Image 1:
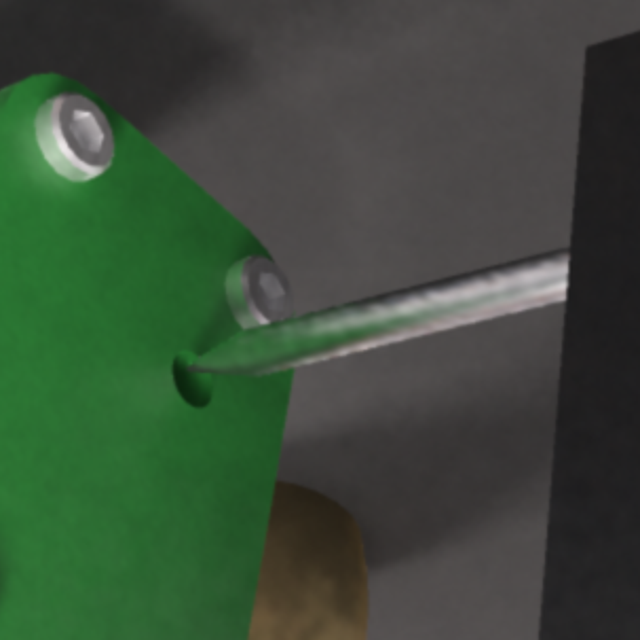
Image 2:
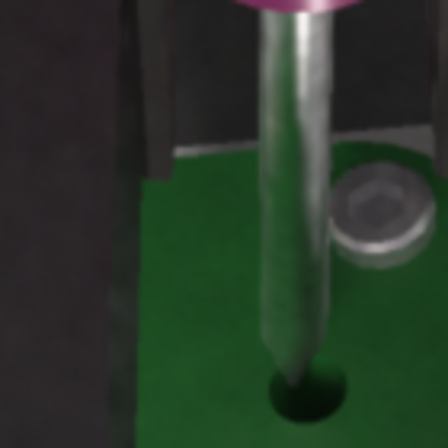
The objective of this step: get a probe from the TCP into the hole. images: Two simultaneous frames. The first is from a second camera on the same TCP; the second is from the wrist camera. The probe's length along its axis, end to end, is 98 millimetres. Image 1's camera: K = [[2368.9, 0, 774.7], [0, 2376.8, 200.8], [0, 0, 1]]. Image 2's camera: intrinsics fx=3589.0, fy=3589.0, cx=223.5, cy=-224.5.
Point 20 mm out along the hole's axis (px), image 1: [427, 287]
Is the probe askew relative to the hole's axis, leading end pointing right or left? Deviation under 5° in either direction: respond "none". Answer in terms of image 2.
Left
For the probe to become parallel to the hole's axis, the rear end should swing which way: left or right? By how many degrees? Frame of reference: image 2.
Left, 8°
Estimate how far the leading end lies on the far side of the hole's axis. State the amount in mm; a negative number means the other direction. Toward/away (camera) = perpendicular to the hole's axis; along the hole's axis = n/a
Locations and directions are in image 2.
0.6
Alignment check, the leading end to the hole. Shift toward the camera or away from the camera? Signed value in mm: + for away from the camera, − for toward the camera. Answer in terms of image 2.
-0.6
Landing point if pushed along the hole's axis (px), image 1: [186, 368]
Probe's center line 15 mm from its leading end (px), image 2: [294, 217]
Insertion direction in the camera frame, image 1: [-0.87, 0.33, 0.38]
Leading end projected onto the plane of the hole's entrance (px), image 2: [293, 383]
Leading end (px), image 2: [293, 381]
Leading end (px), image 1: [188, 368]
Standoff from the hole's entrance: 0.2 mm
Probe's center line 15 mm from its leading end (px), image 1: [381, 319]
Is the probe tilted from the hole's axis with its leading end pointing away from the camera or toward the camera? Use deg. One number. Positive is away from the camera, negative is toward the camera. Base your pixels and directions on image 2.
2
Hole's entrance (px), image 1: [192, 379]
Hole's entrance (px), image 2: [308, 389]
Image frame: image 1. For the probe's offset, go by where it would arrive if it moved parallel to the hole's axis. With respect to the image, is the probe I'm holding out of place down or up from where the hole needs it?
up
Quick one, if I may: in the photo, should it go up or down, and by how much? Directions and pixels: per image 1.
Down, 0.8 mm
